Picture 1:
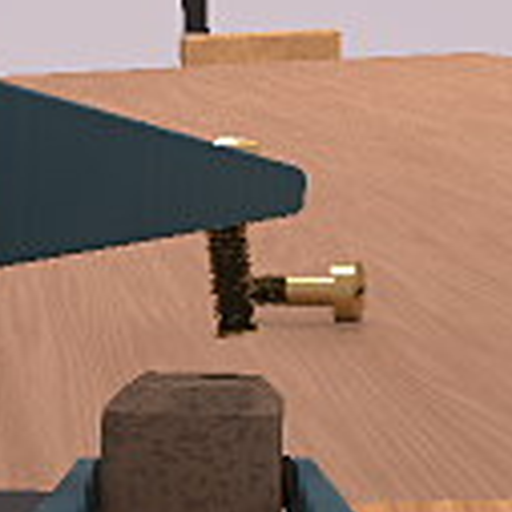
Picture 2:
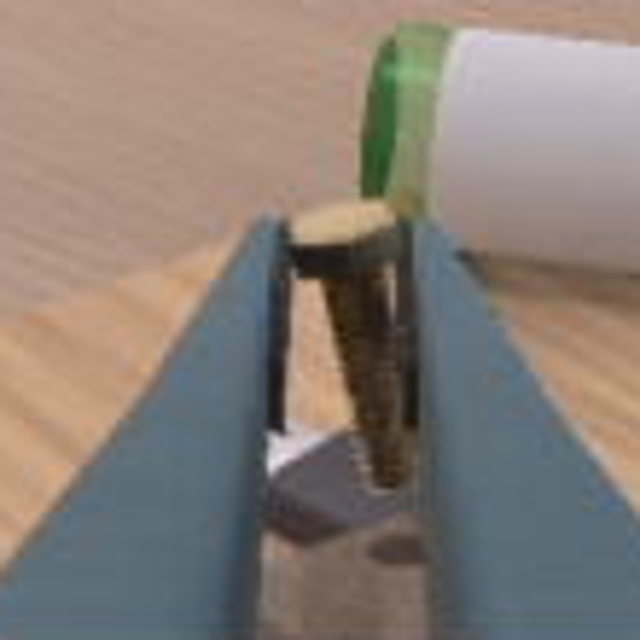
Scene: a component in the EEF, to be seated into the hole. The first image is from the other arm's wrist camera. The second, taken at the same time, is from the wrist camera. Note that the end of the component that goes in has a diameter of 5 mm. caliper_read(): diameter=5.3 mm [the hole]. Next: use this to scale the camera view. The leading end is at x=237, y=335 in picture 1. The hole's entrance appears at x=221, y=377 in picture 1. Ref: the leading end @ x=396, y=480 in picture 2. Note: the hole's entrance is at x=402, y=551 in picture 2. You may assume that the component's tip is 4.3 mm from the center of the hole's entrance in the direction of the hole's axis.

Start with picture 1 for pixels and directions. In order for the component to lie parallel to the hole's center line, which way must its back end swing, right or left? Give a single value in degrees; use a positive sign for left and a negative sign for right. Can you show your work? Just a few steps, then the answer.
Leading end at x=237, y=335
10 mm back along its center line: x=227, y=243
If it were straight, that would be at x=239, y=242
The difference has a component of 11.7 px left
At about 9.29 px/mm, that's 11.7 / 9.29 = 1.3 mm
Its back end leans asin(1.3 / 10) = 7° that way, so its leading end points right
Answer: -7

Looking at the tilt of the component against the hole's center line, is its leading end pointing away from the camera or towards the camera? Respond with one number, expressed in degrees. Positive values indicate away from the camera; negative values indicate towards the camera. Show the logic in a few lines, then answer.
If it were straight, the component would be seen about 87° from end-on
It's seen about 93° from end-on
Its back end leans 93 - 87 = 6° away from the camera, so its leading end points towards the camera
Answer: -6

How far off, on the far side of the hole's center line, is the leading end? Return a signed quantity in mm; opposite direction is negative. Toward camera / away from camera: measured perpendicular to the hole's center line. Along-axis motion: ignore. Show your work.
Picture 1: leading end at x=237, y=335, hole at x=221, y=377
Picture 2: leading end at x=396, y=480, hole at x=402, y=551
Let g be the gap along the axis, d the offset away from picture 1's camera, and s the offset to the right in picture 1
s ≈ 1.6 mm
In picture 1 it looks 4.5 mm out along the axis: 1.0 g + 0.09 d = 4.5
In picture 2 it looks -0.2 mm across the axis (right is positive): -0.65 d + 0.76 s = -0.2
Solving: g = 4.3 mm, d = 2.2 mm
Answer: 2.2

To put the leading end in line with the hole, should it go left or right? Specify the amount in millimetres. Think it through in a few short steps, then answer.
Leading end at x=237, y=335, hole at x=221, y=377
Gap along the axis ≈ 4.3 mm
Pushed straight in, it lands at x=237, y=375
Its miss has a component of 15.3 px right
Scale that way ≈ 9.34 px/mm
Offset = 15.3 / 9.34 = 1.6 mm
Answer: 1.6 mm left
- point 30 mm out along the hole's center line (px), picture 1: x=226, y=94
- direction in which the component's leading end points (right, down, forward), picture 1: [0.11, 0.99, -0.06]
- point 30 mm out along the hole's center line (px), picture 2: x=387, y=157
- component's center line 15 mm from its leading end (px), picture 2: x=355, y=291
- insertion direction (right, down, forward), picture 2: [0.05, 0.98, 0.21]
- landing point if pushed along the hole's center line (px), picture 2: x=398, y=534

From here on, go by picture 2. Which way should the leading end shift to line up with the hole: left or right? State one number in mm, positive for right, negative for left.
0.2

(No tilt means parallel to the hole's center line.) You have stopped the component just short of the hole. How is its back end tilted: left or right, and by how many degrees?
Left, 9°

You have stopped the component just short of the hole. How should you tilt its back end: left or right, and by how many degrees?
Right, 9°
